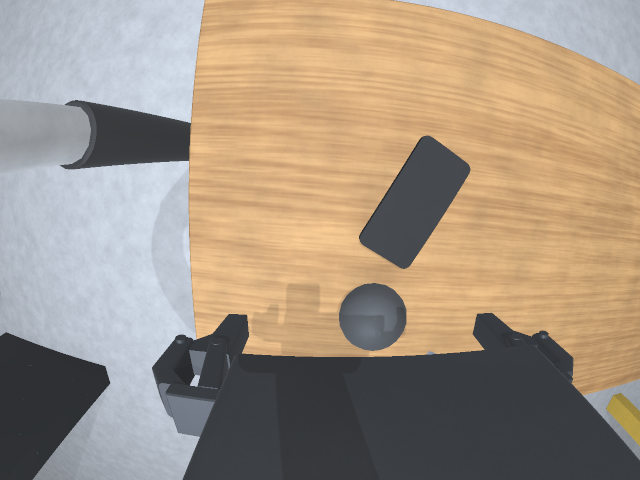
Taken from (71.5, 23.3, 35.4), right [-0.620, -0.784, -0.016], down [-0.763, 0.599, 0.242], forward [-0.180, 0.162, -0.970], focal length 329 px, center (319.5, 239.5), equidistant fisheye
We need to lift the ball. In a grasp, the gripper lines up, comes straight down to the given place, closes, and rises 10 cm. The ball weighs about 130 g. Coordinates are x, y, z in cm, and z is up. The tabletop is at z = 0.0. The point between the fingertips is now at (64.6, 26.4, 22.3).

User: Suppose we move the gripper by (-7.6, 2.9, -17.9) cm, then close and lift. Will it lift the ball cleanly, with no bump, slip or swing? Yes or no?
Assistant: Yes

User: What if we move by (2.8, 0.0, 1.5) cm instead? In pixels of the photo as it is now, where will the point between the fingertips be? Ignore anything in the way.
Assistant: (329, 299)

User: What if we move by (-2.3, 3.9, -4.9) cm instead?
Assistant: (329, 348)
